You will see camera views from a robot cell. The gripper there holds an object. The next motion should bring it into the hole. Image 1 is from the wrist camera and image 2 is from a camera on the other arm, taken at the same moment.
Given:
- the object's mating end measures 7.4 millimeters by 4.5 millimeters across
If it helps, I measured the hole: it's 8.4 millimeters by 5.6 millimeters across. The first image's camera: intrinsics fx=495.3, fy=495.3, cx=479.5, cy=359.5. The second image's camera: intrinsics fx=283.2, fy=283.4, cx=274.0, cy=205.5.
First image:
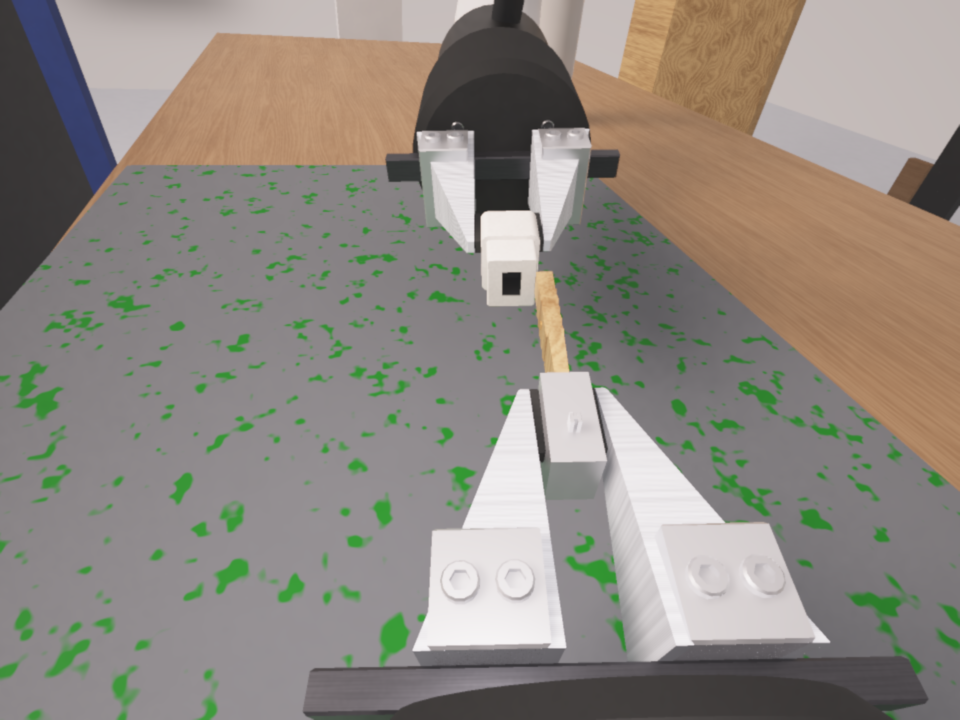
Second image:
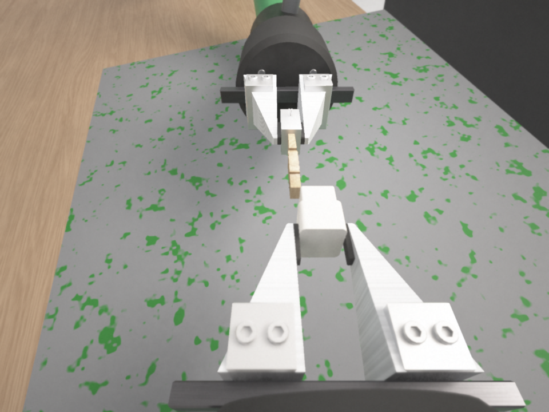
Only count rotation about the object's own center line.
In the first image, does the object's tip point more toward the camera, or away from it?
Away
